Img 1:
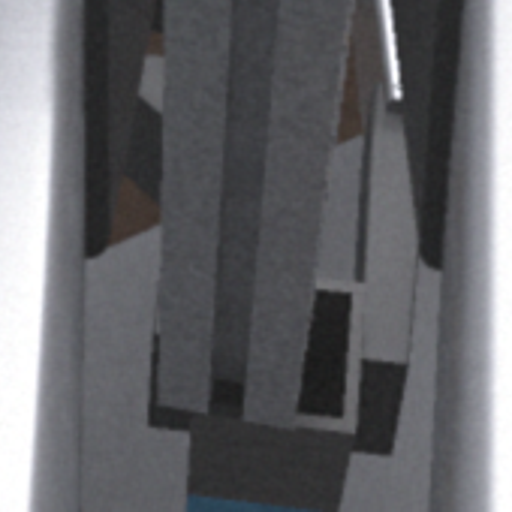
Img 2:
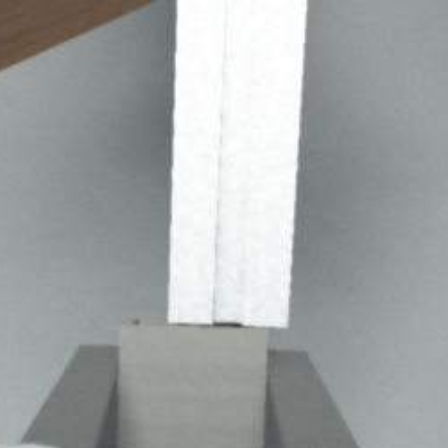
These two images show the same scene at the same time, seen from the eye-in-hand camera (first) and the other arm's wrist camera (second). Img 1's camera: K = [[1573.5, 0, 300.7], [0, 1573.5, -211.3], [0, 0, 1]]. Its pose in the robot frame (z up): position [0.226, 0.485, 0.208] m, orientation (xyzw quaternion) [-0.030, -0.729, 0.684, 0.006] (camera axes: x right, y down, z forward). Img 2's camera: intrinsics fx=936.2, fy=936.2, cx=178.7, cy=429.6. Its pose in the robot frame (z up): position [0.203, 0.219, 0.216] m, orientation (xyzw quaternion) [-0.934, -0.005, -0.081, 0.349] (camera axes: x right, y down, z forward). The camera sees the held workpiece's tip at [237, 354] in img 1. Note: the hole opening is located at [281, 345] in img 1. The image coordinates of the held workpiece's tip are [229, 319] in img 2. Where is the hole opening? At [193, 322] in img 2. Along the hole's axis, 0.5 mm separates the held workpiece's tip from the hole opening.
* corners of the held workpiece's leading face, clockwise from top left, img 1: [186, 284], [313, 307], [292, 429], [158, 404]
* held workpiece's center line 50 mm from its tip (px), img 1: [260, 74]
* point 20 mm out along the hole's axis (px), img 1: [293, 252]
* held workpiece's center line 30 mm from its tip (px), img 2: [239, 84]
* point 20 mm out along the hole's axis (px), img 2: [198, 166]
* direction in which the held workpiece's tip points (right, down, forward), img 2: [-0.03, 0.98, 0.20]
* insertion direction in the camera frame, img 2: [-0.03, 0.99, 0.17]
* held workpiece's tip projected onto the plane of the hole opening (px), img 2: [229, 323]
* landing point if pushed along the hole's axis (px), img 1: [237, 356]

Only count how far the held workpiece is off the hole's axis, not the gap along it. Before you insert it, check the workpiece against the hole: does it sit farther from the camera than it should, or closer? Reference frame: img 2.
Farther

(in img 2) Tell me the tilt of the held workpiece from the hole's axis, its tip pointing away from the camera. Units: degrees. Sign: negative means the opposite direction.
2

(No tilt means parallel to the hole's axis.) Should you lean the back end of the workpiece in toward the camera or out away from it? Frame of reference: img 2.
away

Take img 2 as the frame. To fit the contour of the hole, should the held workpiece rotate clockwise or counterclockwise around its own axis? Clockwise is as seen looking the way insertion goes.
counterclockwise

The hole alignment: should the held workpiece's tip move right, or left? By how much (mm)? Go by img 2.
left, 5 mm

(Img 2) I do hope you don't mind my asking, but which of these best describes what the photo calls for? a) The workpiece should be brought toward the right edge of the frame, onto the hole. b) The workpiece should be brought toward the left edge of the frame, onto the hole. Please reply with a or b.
b

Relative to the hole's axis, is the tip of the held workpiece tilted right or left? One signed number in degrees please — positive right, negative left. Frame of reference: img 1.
0
